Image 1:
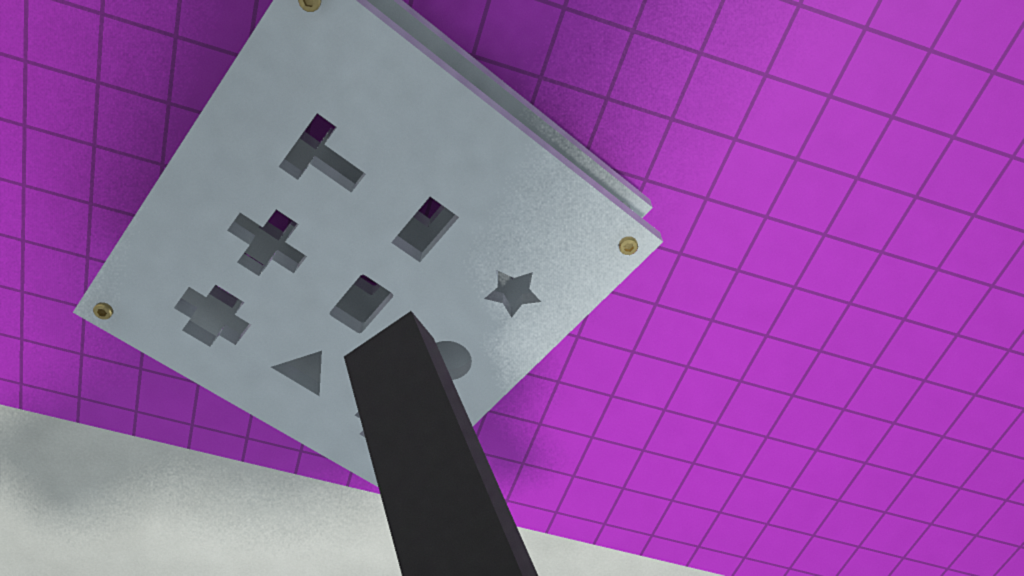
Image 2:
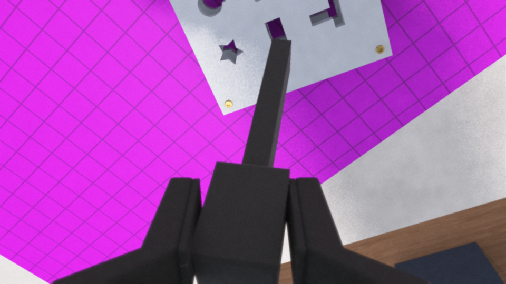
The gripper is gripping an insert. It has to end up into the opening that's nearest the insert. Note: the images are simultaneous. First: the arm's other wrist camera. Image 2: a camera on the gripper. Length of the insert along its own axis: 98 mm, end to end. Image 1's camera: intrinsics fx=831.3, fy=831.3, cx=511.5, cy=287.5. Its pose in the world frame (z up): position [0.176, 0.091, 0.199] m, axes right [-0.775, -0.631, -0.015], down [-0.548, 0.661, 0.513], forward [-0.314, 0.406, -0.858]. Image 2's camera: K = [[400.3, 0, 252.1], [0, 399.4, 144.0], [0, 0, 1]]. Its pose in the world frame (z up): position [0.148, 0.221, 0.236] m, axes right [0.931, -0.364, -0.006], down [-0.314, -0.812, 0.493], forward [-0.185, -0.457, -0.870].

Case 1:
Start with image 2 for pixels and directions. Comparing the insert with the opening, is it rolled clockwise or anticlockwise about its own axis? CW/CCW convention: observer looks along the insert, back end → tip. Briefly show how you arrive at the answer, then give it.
Across its tip, its midline runs from (271, 54) to (290, 56)
Matched to the opening, that would run from (272, 57) to (290, 53)
So it's rolled about 21° clockwise
So: Clockwise
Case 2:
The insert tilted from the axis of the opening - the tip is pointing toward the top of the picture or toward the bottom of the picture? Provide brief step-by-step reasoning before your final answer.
Tip at (281, 55)
50 mm back along its center line: (263, 142)
If it were straight, that would be at (290, 105)
The difference has a component of 41.1 px toward the bottom of the picture
At about 2.88 px/mm, that's 41.1 / 2.88 = 14.3 mm
Its back end leans asin(14.3 / 50) = 17° that way, so its tip points toward the top of the picture
So: Up
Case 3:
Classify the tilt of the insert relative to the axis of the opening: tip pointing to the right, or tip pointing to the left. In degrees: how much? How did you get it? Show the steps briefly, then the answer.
Tip at (281, 55)
50 mm back along its center line: (263, 142)
If it were straight, that would be at (290, 105)
The difference has a component of 25.7 px to the left
At about 3.23 px/mm, that's 25.7 / 3.23 = 8.0 mm
Its back end leans asin(8.0 / 50) = 9° that way, so its tip points to the right
So: Right, 9 degrees
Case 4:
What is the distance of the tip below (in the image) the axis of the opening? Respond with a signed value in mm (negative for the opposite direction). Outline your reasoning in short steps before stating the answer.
Tip at (281, 55), opening at (276, 34)
Gap along the axis ≈ 43.6 mm
Pushed straight in, it lands at (276, 29)
Its miss has a component of 4.8 px toward the top of the picture
Scale that way ≈ 2.0 px/mm
Offset = 4.8 / 2.0 = 2.4 mm
So: -2.4
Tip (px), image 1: (389, 347)
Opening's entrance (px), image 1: (424, 230)
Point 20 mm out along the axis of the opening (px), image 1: (414, 274)
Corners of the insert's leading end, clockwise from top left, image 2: (272, 39), (291, 40), (290, 70), (271, 69)
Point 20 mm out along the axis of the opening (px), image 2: (278, 45)
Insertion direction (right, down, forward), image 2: [0.01, -0.49, 0.87]
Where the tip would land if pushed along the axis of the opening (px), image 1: (416, 235)
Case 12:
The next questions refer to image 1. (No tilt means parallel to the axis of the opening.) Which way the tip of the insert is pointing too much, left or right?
It points too much to the left.
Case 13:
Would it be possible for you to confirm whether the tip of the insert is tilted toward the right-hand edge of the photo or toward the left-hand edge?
It is tilted toward the left-hand edge.
